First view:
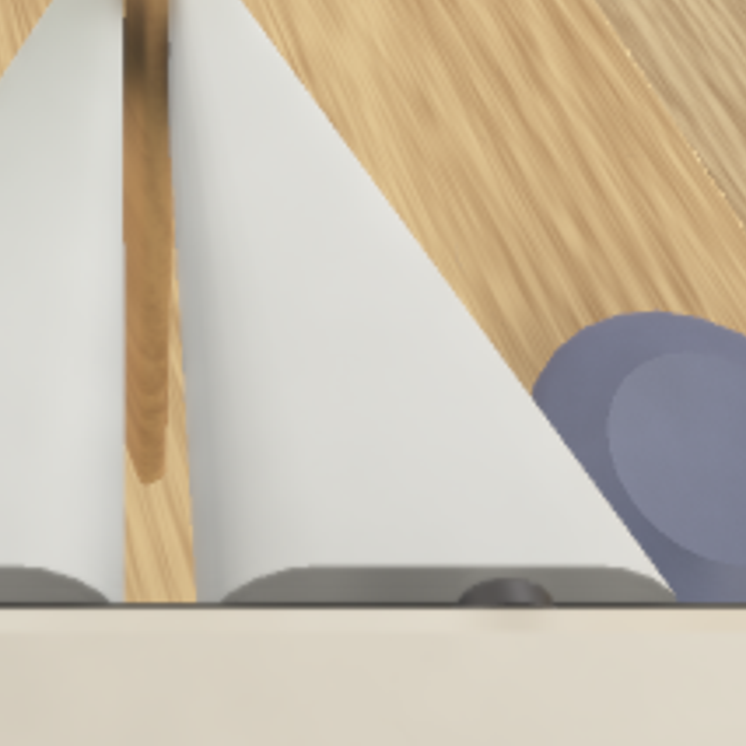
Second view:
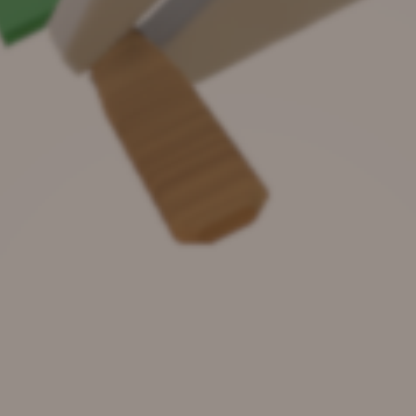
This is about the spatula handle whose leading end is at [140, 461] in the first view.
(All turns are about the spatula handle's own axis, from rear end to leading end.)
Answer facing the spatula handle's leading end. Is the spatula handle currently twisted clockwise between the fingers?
Yes
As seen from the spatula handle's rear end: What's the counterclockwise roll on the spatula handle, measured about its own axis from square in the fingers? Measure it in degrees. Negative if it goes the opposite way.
18
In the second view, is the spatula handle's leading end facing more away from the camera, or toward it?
Toward
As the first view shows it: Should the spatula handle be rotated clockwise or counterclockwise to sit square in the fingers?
Clockwise
